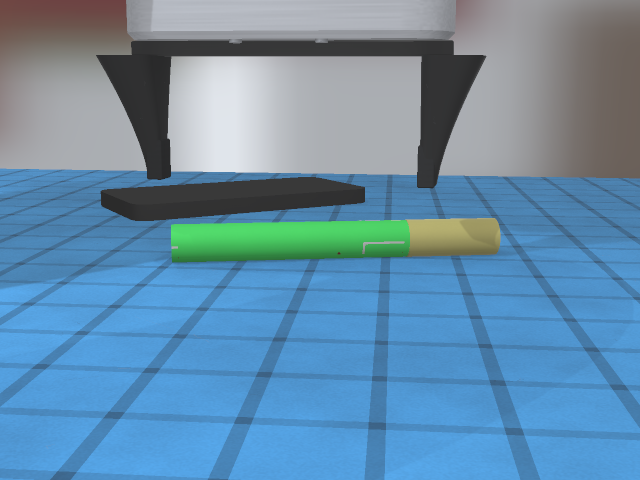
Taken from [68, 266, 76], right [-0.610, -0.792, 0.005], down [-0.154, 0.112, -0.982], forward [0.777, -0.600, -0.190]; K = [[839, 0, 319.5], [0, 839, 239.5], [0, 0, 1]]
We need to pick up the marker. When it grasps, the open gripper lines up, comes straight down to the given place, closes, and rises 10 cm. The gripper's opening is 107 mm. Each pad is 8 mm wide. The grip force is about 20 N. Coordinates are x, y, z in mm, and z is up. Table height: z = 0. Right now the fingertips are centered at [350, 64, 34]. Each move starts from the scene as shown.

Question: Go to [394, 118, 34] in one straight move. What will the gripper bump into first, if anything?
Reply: Nothing

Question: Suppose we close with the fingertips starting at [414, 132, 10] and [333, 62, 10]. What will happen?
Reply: It slips out as the fingers close.

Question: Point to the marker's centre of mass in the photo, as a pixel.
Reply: [338, 239]

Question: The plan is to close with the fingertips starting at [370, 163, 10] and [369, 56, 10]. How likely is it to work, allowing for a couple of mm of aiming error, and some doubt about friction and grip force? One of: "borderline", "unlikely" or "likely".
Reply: unlikely

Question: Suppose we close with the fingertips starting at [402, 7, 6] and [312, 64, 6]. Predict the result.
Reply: It's held firmly, and lifts cleanly.

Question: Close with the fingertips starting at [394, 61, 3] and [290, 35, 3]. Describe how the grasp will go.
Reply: It's held firmly, and lifts cleanly.

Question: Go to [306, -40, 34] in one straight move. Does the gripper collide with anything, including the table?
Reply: No

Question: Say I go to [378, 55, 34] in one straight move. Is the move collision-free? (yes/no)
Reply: yes

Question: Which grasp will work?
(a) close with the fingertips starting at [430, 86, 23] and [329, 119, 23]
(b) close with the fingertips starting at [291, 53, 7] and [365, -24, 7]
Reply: (b)

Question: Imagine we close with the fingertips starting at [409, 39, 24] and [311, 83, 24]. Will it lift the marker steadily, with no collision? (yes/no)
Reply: no

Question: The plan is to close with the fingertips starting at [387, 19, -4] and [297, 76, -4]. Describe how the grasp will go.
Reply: A finger hits the table on the way in.

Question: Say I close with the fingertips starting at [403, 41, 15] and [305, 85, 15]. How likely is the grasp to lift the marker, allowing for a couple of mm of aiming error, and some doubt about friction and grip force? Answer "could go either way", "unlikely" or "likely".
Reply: unlikely
